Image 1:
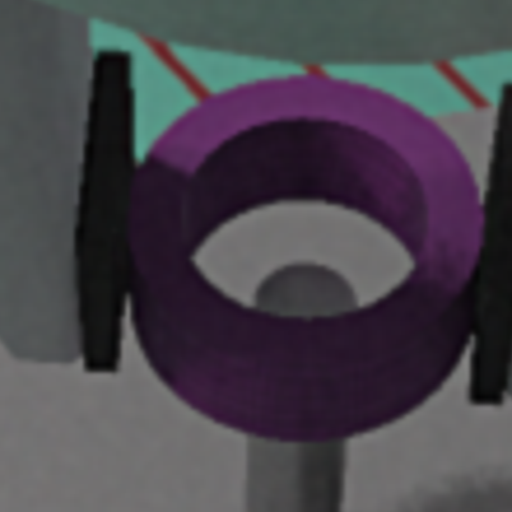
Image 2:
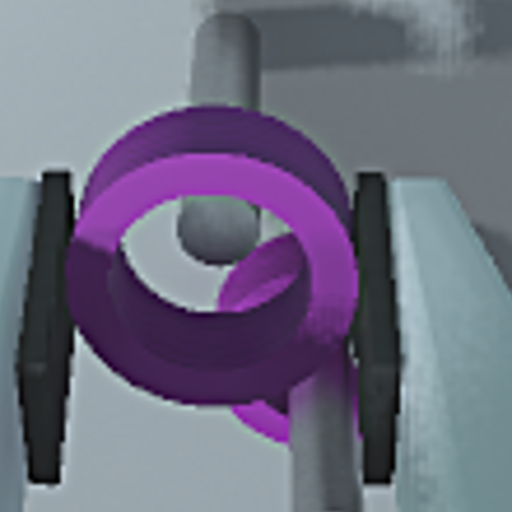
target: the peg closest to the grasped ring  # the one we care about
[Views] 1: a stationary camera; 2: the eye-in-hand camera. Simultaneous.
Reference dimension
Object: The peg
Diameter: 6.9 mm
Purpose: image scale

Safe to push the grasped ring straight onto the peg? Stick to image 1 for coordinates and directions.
Yes. It's lined up and straight, so push it straight on.
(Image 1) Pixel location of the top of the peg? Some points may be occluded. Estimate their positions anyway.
(305, 306)
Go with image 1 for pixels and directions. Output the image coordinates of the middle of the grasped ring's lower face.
(302, 298)
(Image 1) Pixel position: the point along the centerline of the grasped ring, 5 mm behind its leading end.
(303, 254)
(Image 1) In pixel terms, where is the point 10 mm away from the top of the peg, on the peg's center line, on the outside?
(310, 219)
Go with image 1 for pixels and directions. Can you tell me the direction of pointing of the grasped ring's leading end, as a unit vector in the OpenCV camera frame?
[-0.01, 0.61, 0.80]
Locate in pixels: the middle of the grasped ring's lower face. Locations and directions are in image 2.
(215, 230)
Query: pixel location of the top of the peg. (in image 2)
(218, 230)
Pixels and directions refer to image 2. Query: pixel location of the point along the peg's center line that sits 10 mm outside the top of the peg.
(215, 292)
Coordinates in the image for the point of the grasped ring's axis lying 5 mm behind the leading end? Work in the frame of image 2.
(213, 259)
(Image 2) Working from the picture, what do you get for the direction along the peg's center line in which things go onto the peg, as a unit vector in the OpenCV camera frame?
[0.01, -0.32, 0.95]
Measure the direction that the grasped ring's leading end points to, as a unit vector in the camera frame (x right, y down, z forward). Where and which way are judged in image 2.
[0.02, -0.29, 0.96]
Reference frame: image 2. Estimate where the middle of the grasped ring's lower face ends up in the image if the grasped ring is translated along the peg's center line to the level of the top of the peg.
(216, 227)
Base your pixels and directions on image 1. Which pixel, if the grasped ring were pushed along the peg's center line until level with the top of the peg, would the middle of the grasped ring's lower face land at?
(302, 302)
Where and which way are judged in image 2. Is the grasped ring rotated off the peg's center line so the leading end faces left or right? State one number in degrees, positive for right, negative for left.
1.1
